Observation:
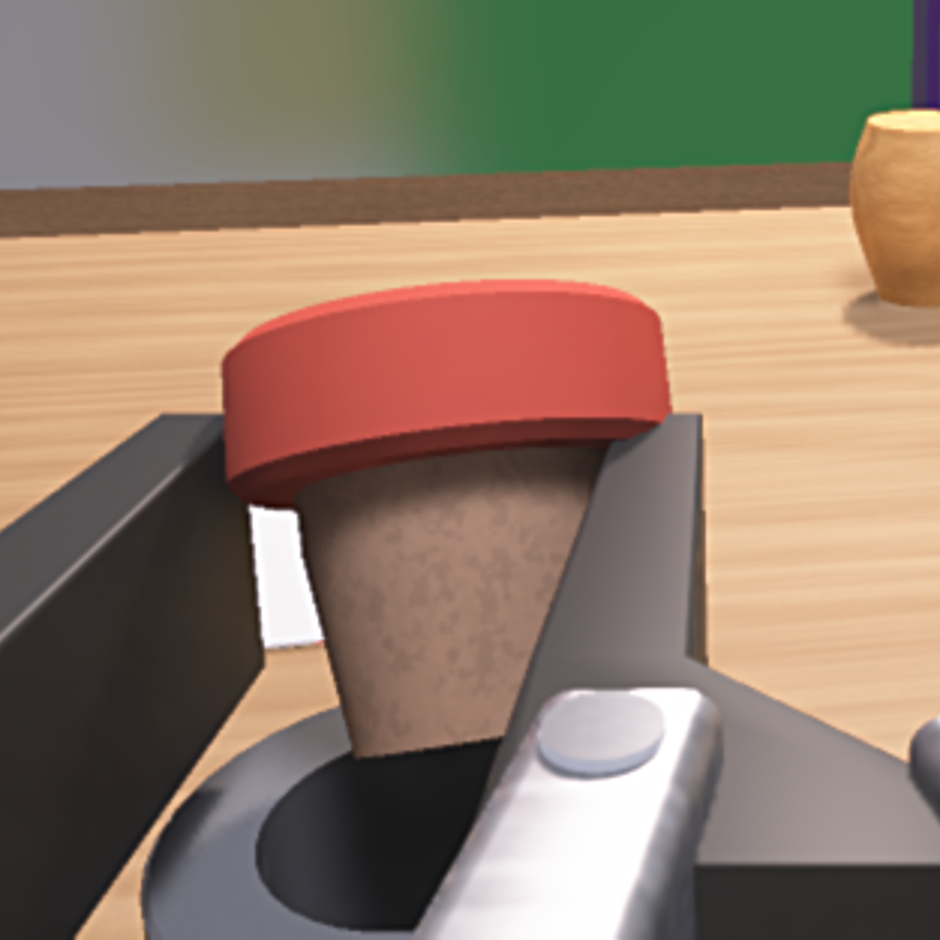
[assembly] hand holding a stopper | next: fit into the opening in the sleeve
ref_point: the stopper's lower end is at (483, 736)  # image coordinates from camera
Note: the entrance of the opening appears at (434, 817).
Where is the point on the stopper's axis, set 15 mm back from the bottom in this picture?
(461, 484)
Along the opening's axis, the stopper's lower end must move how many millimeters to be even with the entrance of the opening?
5.1 mm
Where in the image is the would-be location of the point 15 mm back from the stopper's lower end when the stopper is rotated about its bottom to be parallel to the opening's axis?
(469, 501)
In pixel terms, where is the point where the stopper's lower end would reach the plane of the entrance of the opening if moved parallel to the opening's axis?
(487, 812)
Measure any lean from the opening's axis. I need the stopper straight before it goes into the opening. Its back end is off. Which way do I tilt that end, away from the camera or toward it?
Toward the camera.
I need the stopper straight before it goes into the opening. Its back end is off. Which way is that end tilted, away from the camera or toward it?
Away from the camera.
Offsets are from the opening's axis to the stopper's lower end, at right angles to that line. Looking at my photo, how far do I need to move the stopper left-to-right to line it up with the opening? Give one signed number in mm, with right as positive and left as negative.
-3.1 mm
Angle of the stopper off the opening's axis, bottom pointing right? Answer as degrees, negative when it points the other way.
1
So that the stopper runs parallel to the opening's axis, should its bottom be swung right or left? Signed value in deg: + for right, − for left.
-1
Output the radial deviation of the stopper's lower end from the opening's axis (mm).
3.1
